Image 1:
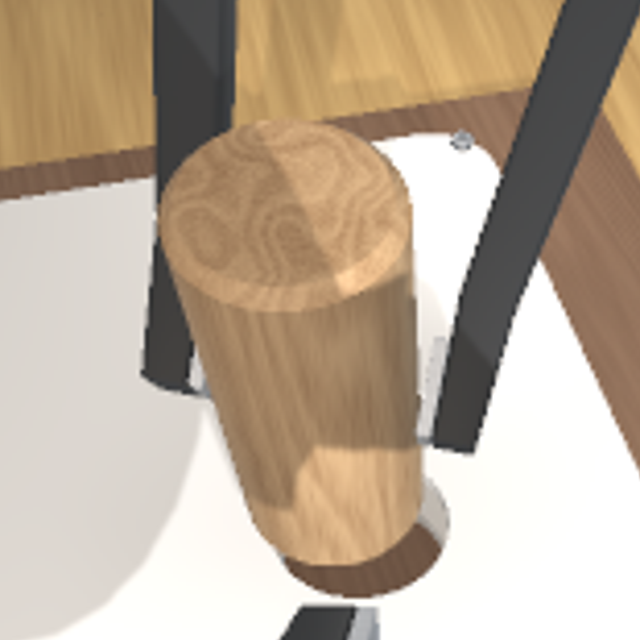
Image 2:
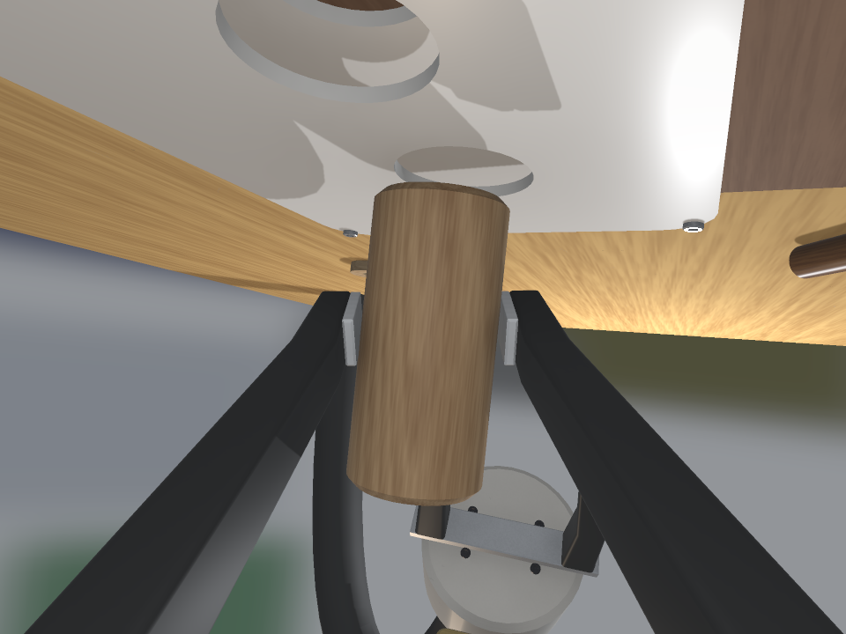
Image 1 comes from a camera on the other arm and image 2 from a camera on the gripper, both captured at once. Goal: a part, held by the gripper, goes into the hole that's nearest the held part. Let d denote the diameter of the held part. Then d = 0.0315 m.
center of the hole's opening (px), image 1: (360, 522)
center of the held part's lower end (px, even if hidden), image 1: (336, 493)
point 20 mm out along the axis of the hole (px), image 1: (353, 451)
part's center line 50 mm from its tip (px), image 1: (301, 296)
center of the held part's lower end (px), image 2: (442, 197)
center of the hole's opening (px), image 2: (463, 175)
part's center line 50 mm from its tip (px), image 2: (420, 411)
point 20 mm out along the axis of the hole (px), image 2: (454, 258)
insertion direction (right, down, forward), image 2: [0.10, -0.99, 0.09]
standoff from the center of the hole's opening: 6.2 mm
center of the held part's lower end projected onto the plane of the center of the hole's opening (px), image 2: (445, 171)
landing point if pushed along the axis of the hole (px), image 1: (339, 514)
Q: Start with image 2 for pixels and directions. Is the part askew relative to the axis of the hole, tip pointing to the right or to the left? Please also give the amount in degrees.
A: 0°
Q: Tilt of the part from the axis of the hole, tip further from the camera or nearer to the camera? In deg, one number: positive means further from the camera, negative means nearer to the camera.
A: -5
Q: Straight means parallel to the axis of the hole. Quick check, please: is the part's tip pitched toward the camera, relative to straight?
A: Yes
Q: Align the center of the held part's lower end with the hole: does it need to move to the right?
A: yes
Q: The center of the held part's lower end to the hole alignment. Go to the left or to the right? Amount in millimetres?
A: right, 4.2 mm
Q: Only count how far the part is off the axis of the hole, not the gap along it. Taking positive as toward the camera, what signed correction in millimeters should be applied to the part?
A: -1.1 mm
